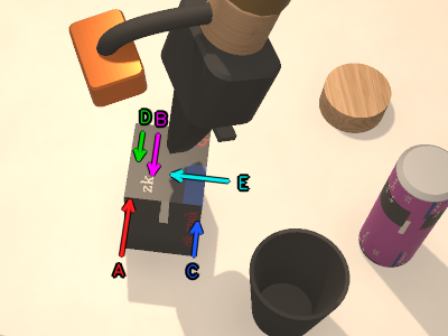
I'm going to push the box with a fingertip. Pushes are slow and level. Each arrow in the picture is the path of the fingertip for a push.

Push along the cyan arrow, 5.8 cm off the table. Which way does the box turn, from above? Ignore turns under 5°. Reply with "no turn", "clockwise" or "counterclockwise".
counterclockwise
